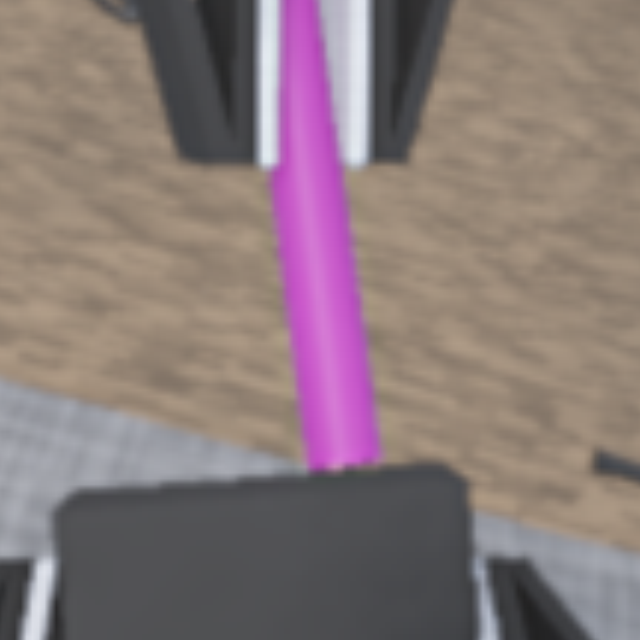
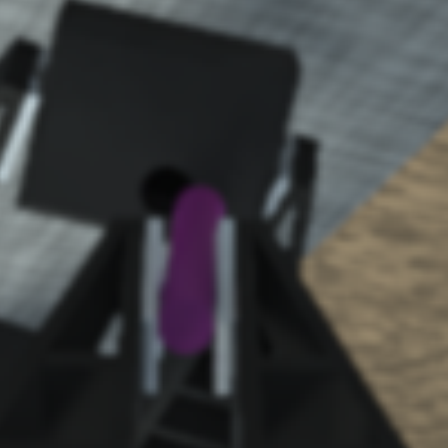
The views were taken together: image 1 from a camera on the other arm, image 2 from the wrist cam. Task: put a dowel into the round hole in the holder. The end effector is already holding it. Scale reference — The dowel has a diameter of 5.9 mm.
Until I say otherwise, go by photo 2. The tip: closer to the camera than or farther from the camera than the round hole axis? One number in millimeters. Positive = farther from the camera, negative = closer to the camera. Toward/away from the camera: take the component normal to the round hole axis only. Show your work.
Photo 2: tip at (200, 209), round hole at (166, 192)
Photo 1: tip at (344, 465), round hole at (285, 474)
Let g be the gap along the axis, d the offset away from photo 2's camera, and s the offset to the right in photo 2
s ≈ 4.3 mm
In photo 2 it looks 1.9 mm out along the axis: 0.29 g + 0.96 d - 0.04 s = 1.9
In photo 1 it looks 0.3 mm out along the axis: 1.0 g + 0.01 d = 0.3
Solving: g = 0.3 mm, d = 2.1 mm
=> 2.1
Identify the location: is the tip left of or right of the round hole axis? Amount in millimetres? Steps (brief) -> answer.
Tip at (200, 209), round hole at (166, 192)
Gap along the axis ≈ 0.3 mm
Pushed straight in, it lands at (200, 208)
Its miss has a component of 34.1 px right
Scale that way ≈ 7.93 px/mm
Offset = 34.1 / 7.93 = 4.3 mm
=> 4.3 mm right
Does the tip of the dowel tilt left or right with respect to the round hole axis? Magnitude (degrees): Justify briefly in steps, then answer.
Tip at (200, 209)
30 mm back along its center line: (189, 286)
If it were straight, that would be at (200, 293)
The difference has a component of 11.0 px left
At about 9.41 px/mm, that's 11.0 / 9.41 = 1.2 mm
Its rear end leans asin(1.2 / 30) = 2° that way, so its tip points right
=> 2° right
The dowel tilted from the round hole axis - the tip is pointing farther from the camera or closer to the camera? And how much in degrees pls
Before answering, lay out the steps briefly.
If it were straight, the dowel would be seen about 17° from end-on
It's seen about 16° from end-on
Its rear end leans 17 - 16 = 1° closer to the camera, so its tip points farther from the camera
=> 1° farther
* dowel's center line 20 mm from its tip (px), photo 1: (312, 218)
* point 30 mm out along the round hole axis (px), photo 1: (254, 106)
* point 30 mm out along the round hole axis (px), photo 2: (160, 273)
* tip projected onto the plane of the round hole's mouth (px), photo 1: (345, 468)
